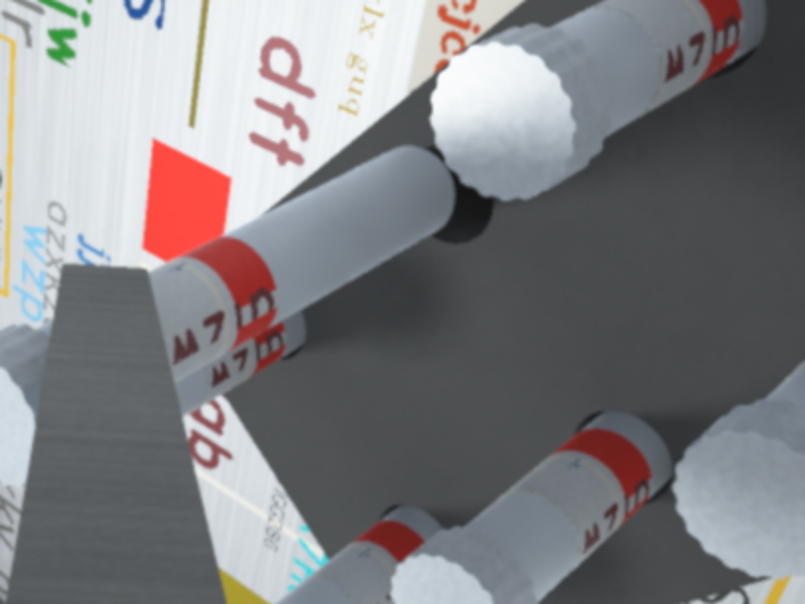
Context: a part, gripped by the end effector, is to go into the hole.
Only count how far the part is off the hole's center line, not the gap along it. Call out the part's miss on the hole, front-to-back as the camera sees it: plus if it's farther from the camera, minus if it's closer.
-1.2 mm
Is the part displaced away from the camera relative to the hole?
No
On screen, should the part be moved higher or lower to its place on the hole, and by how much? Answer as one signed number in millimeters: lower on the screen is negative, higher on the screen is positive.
-2.3 mm
